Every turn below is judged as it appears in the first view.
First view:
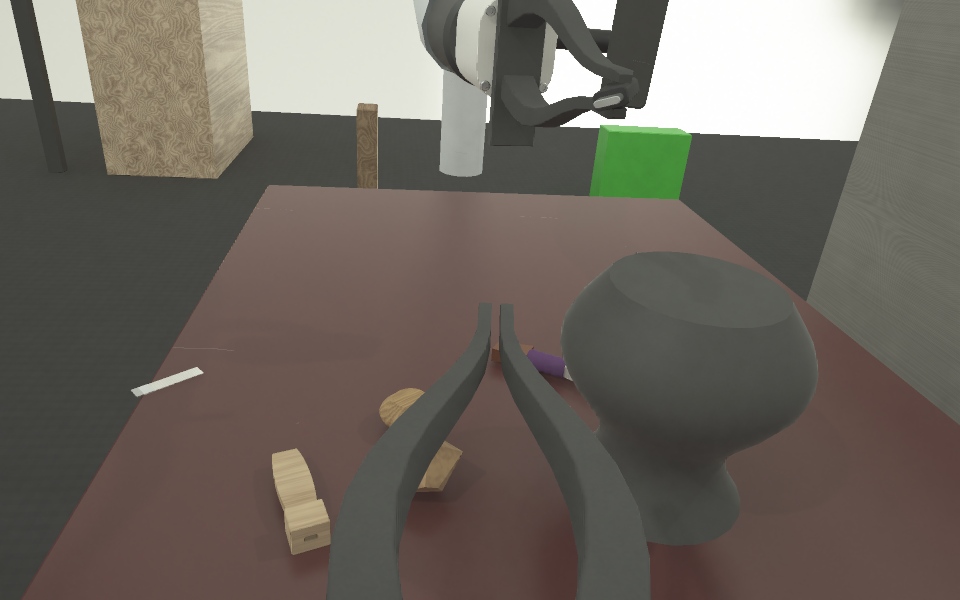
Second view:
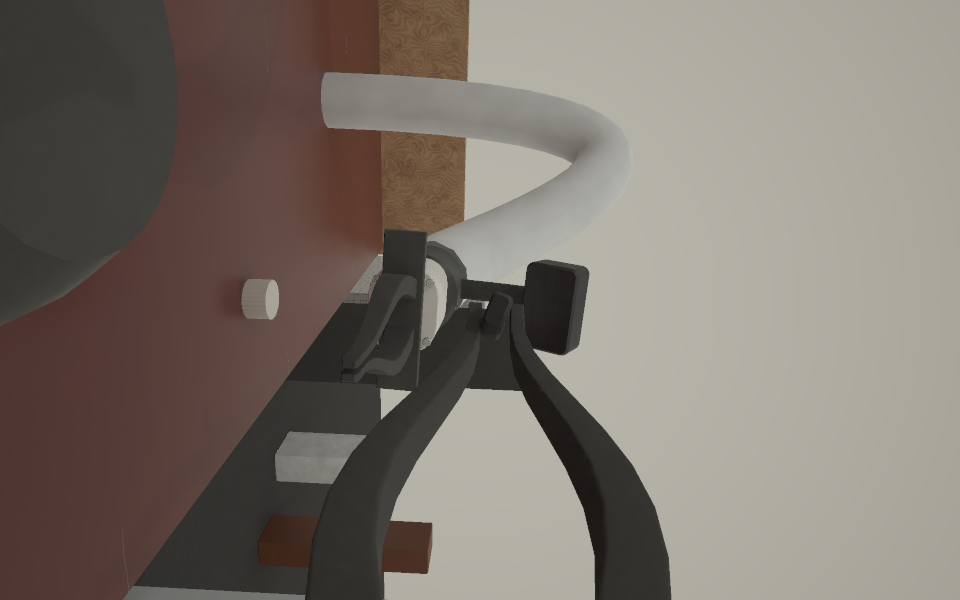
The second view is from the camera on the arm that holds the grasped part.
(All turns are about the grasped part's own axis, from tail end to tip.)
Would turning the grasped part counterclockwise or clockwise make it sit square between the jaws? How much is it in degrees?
Clockwise, 20°
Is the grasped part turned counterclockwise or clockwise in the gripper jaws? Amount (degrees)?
Counterclockwise, 20°
